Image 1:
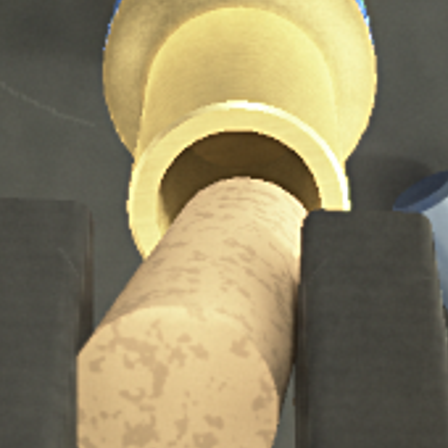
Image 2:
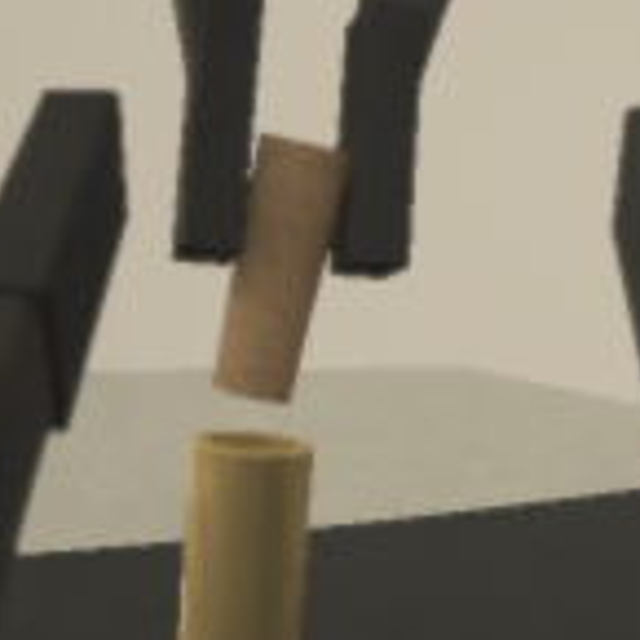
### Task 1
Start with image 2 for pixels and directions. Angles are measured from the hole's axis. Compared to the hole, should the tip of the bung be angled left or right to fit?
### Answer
Right.
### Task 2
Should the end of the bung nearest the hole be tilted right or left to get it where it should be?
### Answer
right
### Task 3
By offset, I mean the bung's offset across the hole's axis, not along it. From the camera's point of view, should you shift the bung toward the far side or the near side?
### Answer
The near side
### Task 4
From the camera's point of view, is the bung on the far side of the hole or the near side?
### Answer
The far side
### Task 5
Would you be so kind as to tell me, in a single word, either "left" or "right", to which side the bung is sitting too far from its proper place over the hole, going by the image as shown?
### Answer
left
